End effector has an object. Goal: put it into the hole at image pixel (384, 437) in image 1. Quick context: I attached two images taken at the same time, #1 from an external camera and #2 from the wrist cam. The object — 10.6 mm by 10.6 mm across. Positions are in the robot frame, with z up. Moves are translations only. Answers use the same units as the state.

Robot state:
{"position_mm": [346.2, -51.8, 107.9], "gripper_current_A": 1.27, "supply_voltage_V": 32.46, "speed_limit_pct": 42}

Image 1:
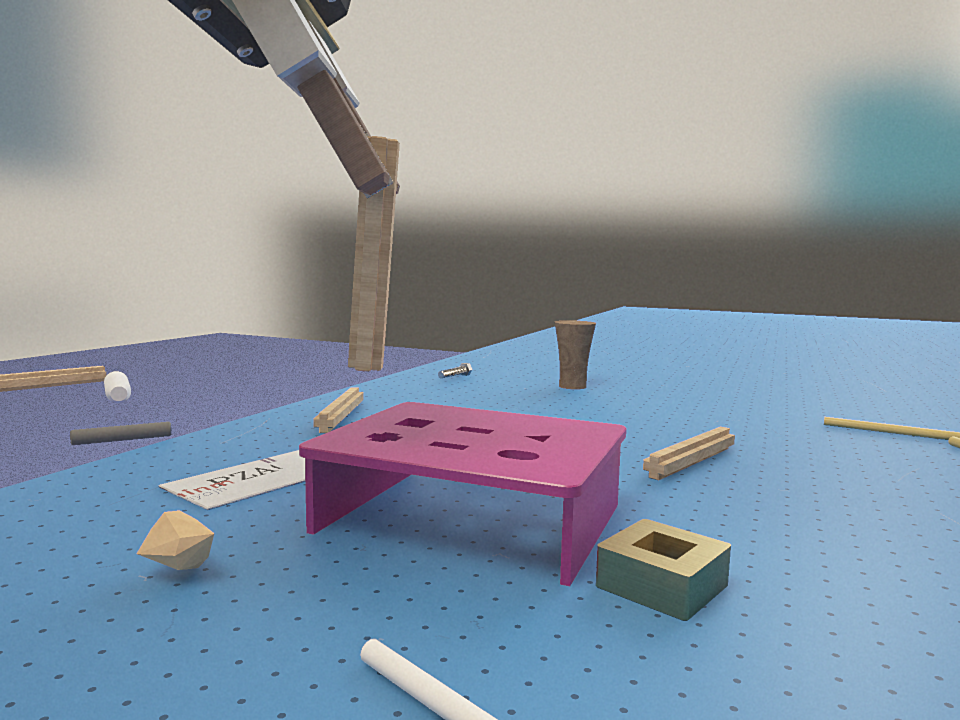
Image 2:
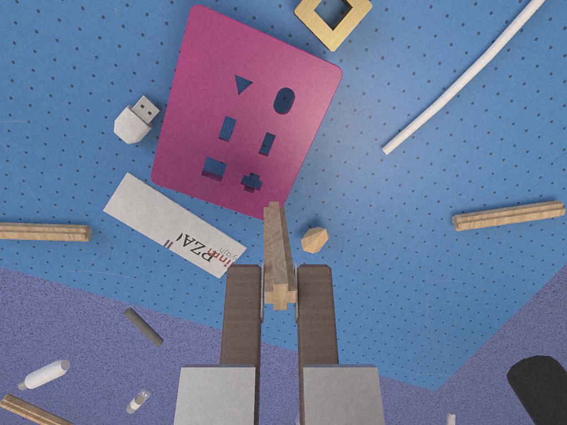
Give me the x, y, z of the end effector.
[346.2, -51.8, 107.9]
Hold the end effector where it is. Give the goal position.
[346.2, -51.8, 107.9]
